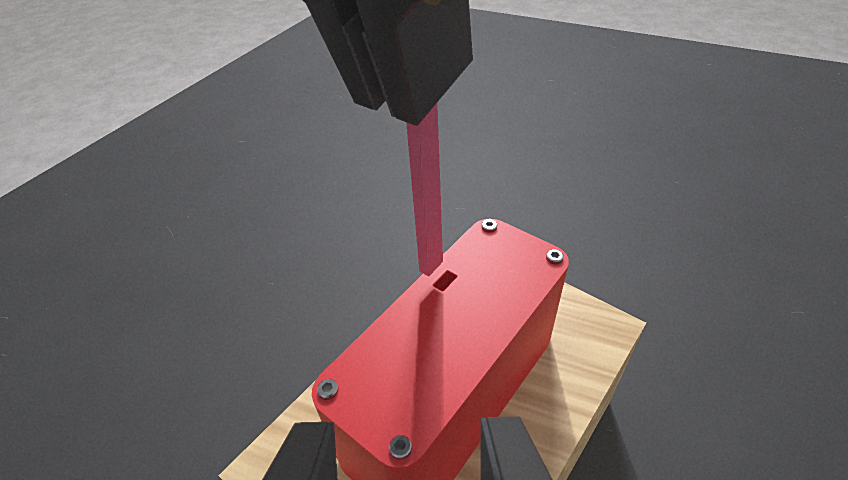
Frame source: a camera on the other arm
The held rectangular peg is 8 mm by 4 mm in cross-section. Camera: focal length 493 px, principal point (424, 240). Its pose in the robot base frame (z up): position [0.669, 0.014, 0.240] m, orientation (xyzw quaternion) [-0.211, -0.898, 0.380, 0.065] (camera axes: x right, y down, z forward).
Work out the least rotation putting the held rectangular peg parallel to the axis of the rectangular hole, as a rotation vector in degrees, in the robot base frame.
[1, -1, 0]
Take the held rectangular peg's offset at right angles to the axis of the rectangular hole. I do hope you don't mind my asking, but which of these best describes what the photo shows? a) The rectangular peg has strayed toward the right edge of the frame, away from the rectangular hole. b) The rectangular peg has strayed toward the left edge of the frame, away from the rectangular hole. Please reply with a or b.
b
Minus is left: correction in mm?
4.4 mm
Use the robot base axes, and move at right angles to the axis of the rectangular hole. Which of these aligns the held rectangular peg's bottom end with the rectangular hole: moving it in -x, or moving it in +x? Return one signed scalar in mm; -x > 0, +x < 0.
3.7
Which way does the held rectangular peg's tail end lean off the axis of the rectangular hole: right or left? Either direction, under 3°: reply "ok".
ok
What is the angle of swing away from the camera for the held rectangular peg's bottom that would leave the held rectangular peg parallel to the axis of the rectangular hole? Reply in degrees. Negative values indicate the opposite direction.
-1
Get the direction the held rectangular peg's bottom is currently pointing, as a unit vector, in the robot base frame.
[-0.01, -0.01, -1.00]
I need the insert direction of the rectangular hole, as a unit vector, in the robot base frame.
[0.00, 0.00, -1.00]
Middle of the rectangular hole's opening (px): (445, 280)
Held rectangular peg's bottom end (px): (431, 266)
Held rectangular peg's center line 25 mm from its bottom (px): (427, 208)
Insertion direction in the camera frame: [0.04, 0.71, 0.70]
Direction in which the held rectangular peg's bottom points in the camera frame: [0.05, 0.70, 0.71]
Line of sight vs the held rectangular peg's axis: 41°
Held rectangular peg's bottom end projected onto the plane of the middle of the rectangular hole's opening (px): (431, 279)
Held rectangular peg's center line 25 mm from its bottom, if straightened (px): (428, 207)
